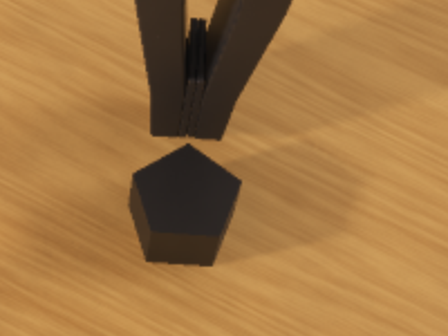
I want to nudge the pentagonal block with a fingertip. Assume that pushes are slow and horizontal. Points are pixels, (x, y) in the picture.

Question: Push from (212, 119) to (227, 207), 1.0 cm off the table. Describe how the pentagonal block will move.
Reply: It slides, and turns clockwise by about 25° (seen from above).
